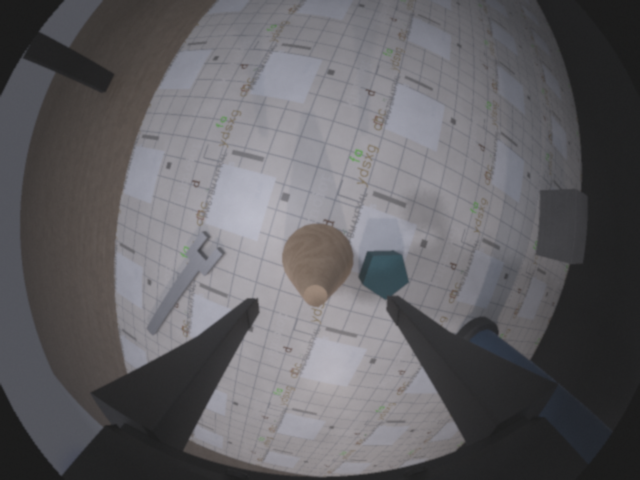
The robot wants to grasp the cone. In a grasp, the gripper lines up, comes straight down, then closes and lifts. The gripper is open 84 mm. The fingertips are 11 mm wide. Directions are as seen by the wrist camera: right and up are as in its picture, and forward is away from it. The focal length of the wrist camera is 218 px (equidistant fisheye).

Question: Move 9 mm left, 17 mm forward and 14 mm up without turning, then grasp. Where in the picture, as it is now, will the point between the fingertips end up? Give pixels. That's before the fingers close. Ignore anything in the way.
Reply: (310, 279)

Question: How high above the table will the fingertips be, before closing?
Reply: 86 mm

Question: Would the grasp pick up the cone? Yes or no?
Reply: Yes
